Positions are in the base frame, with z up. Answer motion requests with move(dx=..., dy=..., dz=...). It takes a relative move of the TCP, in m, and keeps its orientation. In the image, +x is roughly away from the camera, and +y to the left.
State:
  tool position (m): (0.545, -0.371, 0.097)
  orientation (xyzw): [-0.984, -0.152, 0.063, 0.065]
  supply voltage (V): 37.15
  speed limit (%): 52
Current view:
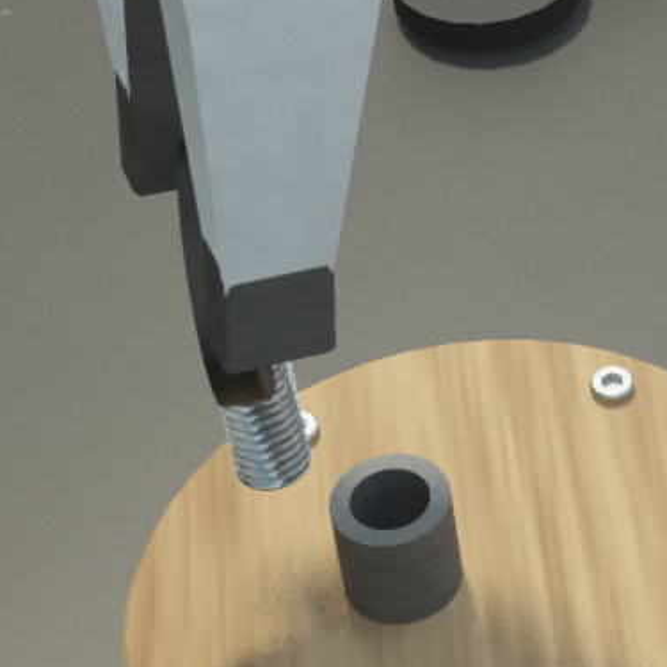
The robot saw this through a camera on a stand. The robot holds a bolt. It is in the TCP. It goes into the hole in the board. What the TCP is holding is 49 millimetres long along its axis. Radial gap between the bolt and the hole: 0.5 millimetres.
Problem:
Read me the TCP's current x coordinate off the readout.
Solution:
0.545 m
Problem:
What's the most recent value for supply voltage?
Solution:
37.15 V
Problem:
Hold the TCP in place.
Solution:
move(dx=0.000, dy=0.000, dz=0.000)
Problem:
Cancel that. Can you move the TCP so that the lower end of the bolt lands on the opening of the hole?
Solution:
move(dx=0.006, dy=-0.013, dz=-0.015)
